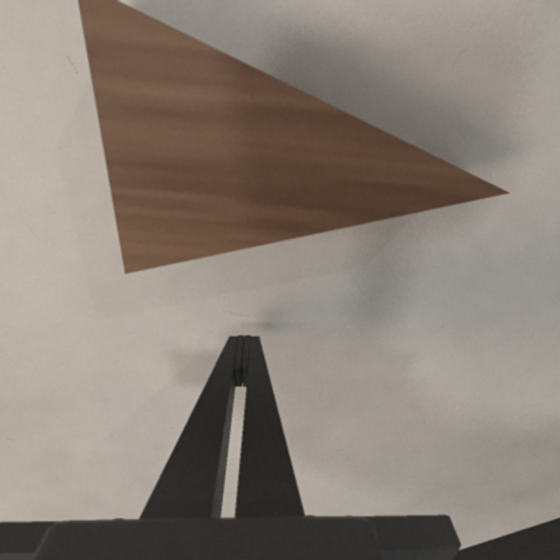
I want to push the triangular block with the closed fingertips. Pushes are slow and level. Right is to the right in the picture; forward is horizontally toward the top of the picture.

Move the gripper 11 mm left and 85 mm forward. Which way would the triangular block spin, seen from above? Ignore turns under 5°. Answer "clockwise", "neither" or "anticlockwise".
clockwise

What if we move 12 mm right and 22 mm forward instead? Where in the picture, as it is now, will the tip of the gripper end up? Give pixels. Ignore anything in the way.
(275, 295)

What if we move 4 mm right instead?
(255, 344)
